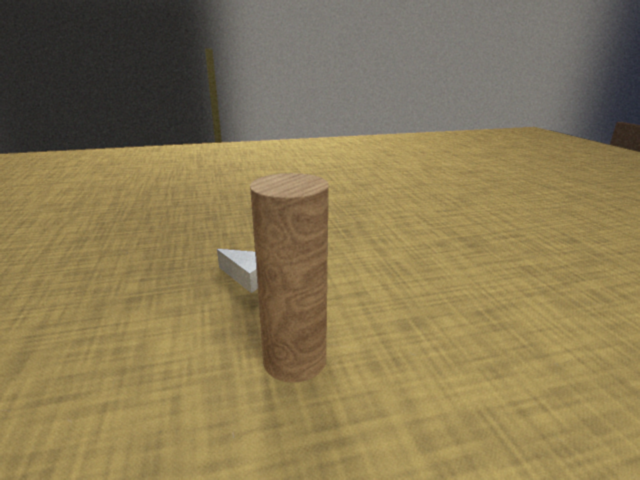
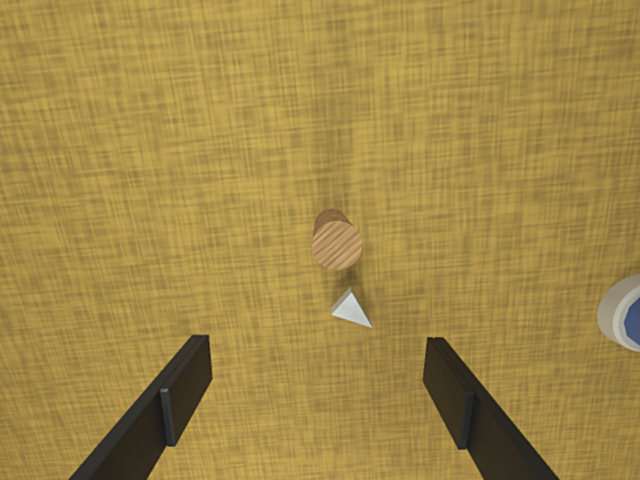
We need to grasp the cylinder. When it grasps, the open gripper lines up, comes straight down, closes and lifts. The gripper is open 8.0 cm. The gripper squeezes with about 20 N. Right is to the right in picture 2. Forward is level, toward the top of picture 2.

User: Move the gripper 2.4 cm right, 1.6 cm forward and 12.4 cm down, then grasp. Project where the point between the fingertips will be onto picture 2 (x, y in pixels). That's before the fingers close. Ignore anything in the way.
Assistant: (348, 244)

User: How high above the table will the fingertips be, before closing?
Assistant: 7.6 cm

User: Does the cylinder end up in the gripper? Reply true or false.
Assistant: true

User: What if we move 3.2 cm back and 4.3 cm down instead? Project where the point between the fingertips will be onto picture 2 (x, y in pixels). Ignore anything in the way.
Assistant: (318, 358)

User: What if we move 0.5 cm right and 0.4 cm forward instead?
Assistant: (330, 348)
